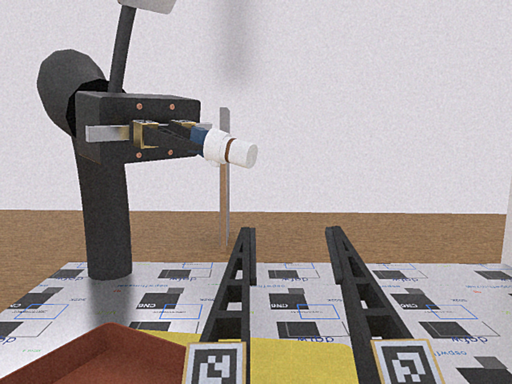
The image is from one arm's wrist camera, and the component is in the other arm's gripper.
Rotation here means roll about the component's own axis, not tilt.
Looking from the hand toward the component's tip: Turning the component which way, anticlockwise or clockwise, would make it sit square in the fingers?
Clockwise
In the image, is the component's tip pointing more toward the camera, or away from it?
Toward
